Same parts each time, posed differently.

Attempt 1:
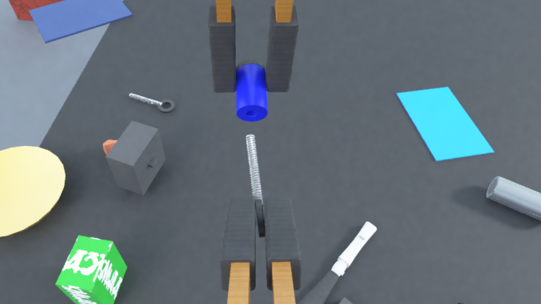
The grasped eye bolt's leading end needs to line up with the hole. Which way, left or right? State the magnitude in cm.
Right, 0.12 cm
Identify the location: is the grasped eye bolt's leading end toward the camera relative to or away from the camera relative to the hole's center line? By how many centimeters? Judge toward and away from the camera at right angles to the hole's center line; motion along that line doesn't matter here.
Toward, 0.34 cm
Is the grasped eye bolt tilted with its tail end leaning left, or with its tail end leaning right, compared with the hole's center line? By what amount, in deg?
Right, 4.6°
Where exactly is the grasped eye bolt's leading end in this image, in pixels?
(250, 136)

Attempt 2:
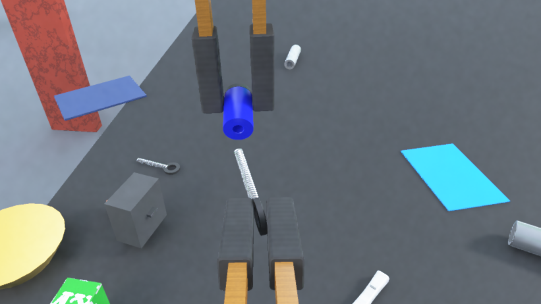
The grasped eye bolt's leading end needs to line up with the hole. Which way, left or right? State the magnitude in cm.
Left, 0.01 cm
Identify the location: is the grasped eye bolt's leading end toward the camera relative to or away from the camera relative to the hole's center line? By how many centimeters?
Away, 0.29 cm
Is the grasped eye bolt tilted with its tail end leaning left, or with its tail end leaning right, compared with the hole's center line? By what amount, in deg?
Right, 13.5°
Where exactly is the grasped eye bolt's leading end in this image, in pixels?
(238, 151)

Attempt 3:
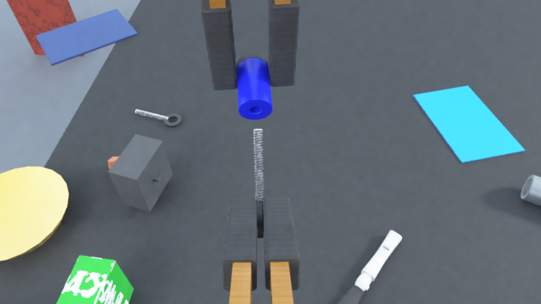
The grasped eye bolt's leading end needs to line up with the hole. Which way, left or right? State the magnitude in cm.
Left, 0.04 cm
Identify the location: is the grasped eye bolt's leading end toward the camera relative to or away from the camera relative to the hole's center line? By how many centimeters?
Away, 0.12 cm
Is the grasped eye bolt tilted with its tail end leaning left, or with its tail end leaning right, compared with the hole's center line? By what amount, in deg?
Left, 2.6°
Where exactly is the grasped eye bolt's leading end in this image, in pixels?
(257, 129)

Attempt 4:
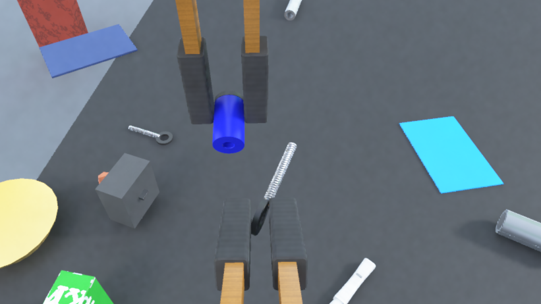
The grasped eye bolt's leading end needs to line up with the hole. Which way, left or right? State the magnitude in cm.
Left, 2.77 cm
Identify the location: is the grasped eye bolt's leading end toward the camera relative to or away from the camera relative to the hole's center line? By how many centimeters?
Toward, 0.19 cm
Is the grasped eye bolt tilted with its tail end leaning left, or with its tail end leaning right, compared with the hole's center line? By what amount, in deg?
Left, 24.3°
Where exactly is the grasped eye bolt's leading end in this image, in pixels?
(292, 144)

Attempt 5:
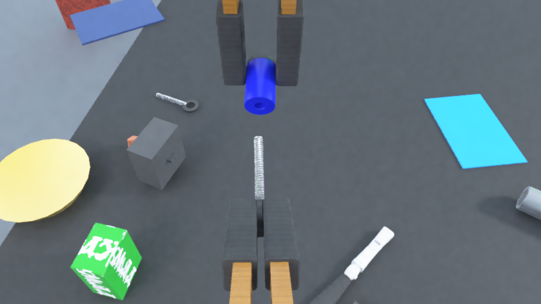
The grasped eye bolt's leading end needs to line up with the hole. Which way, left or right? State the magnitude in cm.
0.00 cm
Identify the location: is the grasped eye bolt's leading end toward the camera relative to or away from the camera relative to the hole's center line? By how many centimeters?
Toward, 0.14 cm
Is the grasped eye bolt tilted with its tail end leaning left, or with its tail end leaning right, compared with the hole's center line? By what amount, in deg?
Right, 3.1°
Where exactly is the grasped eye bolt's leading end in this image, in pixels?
(258, 138)

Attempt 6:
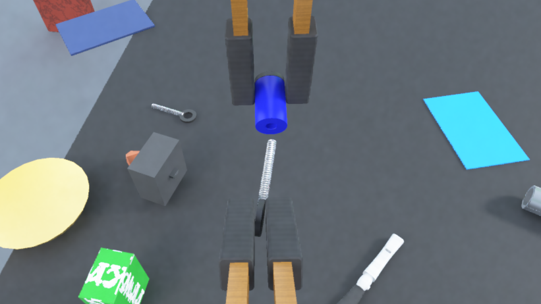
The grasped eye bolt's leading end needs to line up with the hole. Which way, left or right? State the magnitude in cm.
Left, 0.01 cm
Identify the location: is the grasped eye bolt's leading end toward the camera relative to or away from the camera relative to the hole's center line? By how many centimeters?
Away, 0.15 cm
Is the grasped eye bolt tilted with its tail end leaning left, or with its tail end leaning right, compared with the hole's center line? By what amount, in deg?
Left, 9.4°
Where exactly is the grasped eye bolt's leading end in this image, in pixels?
(272, 141)
